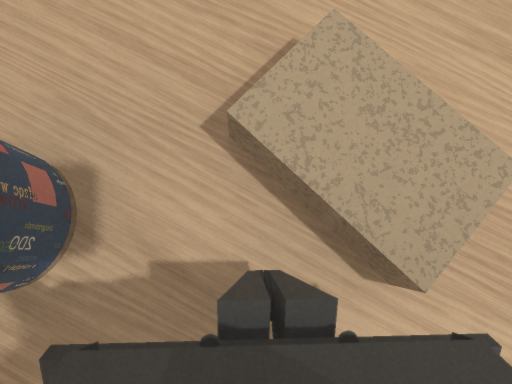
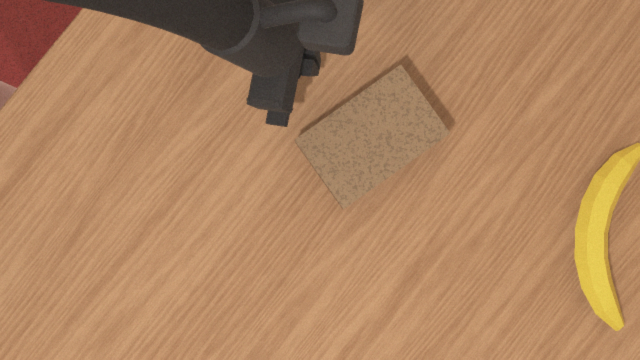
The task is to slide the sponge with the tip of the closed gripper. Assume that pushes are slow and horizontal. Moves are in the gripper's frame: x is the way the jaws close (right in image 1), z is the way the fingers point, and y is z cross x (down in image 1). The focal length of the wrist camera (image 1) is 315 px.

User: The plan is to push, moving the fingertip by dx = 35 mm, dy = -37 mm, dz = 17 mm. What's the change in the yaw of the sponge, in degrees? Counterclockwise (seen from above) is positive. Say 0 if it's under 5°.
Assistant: 0

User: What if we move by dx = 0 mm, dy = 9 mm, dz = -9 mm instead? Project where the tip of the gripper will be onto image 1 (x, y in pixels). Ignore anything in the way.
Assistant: (264, 311)
